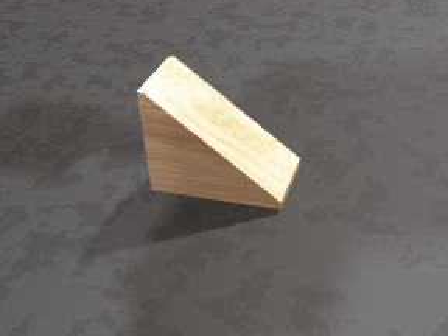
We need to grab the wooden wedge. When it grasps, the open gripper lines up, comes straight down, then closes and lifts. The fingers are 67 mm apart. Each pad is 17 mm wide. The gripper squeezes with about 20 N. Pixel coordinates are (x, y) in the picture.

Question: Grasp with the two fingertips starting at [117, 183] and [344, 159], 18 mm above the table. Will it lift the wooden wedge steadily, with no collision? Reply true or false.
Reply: false
